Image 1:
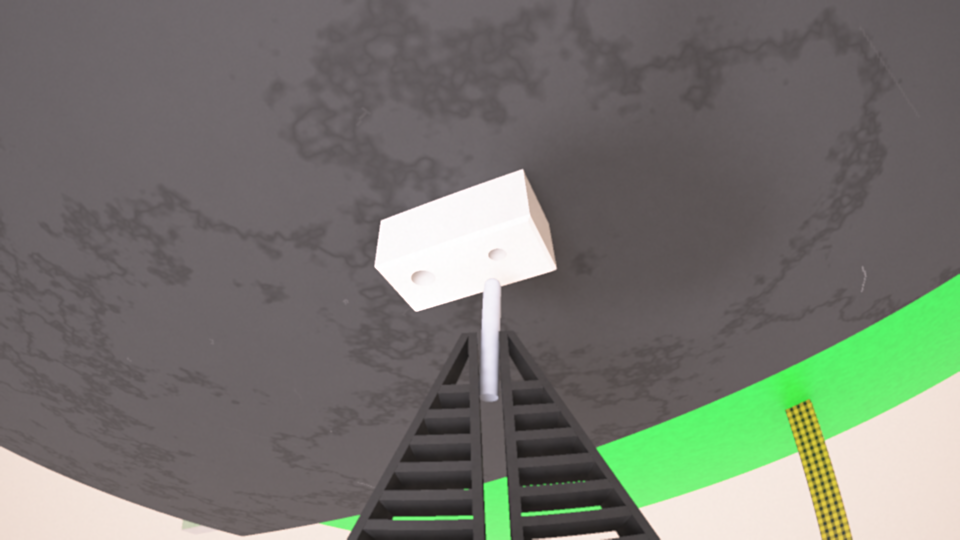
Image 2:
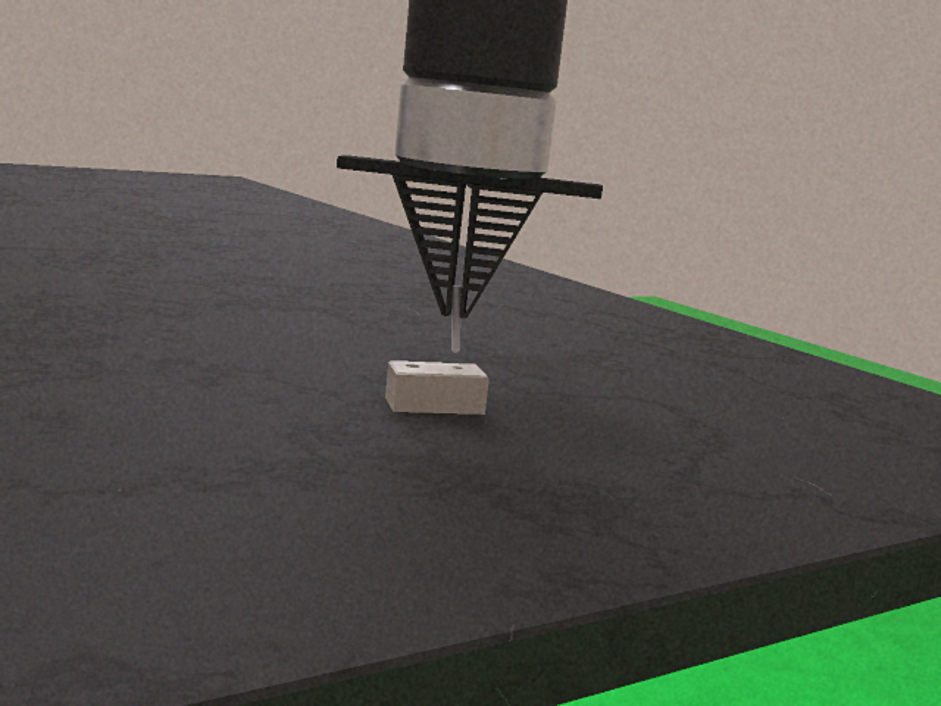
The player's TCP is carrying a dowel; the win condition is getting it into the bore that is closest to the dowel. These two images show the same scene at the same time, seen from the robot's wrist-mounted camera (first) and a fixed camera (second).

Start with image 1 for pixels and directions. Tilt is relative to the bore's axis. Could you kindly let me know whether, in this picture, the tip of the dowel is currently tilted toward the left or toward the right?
The tip is tilted toward the right.
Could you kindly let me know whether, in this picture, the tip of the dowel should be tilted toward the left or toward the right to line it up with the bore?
The tip should be tilted toward the left.
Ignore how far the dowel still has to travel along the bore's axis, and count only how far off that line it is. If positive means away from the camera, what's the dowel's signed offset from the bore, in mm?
+1.0 mm
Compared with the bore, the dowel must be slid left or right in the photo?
Right
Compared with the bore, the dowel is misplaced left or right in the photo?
Left
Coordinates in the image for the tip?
(492, 279)
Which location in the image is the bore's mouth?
(497, 254)
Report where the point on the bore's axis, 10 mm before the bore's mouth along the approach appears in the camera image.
(499, 282)
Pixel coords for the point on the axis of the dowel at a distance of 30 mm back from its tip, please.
(488, 382)
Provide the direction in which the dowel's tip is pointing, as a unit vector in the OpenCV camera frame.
[0.04, -0.79, 0.61]
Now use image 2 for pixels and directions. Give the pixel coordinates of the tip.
(455, 352)
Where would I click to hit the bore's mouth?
(457, 367)
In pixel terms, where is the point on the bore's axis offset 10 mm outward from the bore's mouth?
(459, 348)
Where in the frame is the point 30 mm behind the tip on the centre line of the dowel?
(456, 293)
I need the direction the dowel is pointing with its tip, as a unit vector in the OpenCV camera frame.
[-0.02, 0.97, 0.26]
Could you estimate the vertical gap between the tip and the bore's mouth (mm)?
7.9 mm
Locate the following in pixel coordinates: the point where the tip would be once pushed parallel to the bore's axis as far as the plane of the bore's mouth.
(453, 367)
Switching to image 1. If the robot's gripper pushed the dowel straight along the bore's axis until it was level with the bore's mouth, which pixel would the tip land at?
(491, 257)
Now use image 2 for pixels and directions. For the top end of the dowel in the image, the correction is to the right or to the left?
right
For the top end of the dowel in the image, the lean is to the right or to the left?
left
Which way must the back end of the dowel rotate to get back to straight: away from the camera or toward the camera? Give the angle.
Away from the camera, 1.6°
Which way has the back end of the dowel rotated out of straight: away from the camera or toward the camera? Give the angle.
Toward the camera, 1.6°
